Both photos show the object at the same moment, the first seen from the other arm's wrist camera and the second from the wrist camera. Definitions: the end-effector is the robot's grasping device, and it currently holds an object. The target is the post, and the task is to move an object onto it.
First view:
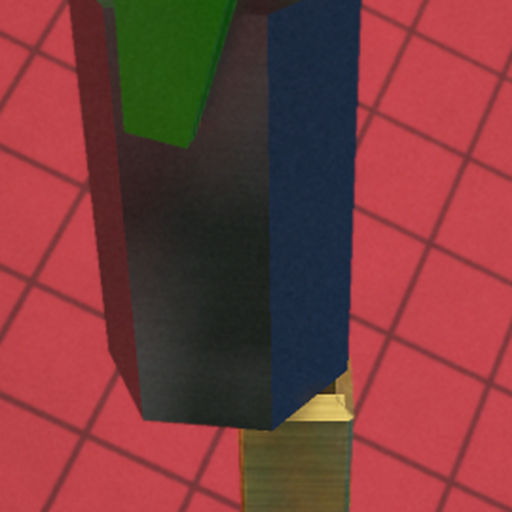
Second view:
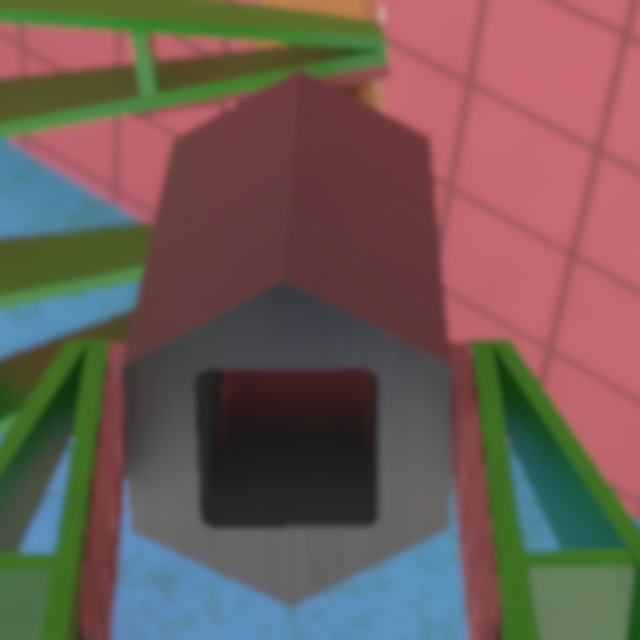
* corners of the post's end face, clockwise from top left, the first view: (250, 344), (341, 344), (344, 399), (247, 399)
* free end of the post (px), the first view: (296, 371)
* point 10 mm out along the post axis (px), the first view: (296, 295)
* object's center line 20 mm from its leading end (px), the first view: (220, 201)
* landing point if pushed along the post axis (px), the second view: (303, 201)

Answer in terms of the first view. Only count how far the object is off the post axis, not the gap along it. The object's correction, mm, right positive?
8 mm
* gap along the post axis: 1 mm

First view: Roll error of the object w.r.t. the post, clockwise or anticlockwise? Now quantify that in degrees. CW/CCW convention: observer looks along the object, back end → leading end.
clockwise, 7 degrees

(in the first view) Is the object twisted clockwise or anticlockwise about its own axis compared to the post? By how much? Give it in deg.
clockwise, 7 degrees
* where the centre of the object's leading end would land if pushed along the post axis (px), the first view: (227, 368)
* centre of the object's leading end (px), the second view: (302, 205)

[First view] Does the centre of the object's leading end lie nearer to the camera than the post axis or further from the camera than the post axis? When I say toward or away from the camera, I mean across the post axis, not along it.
further
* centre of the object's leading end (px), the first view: (227, 362)
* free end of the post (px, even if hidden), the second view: (310, 276)

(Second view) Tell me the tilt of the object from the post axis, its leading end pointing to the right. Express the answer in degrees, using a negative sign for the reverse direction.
0
